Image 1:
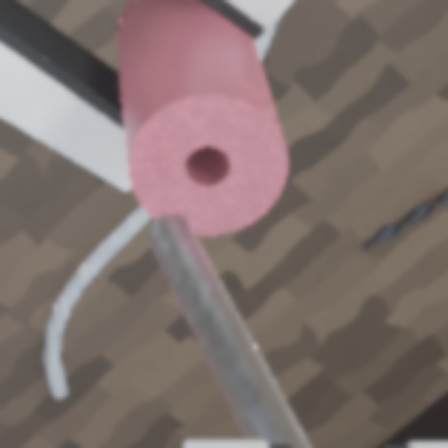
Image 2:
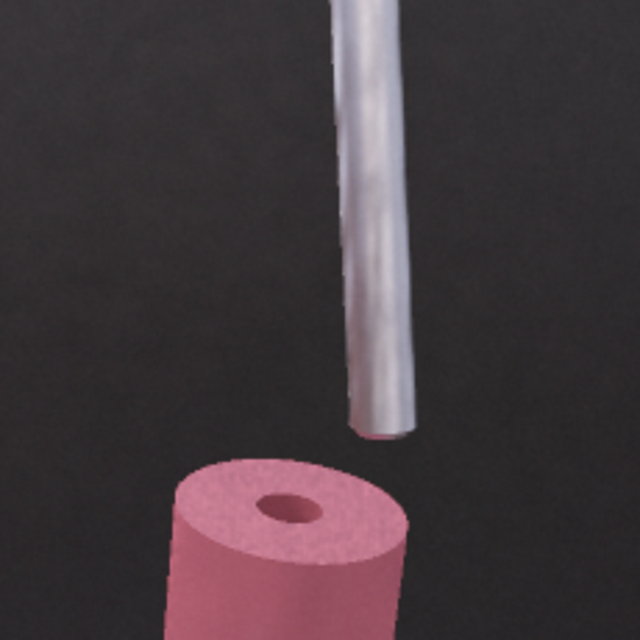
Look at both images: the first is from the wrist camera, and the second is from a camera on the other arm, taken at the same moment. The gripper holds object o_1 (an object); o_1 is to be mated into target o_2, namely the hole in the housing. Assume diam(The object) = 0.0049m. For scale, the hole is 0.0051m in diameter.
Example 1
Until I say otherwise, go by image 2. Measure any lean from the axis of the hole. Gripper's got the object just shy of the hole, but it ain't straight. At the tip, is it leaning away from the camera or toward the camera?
Toward
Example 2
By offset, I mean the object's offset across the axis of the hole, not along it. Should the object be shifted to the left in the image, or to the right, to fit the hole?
It should be shifted to the left.
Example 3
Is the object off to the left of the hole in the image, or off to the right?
It's off to the right.
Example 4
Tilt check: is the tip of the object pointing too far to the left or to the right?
right
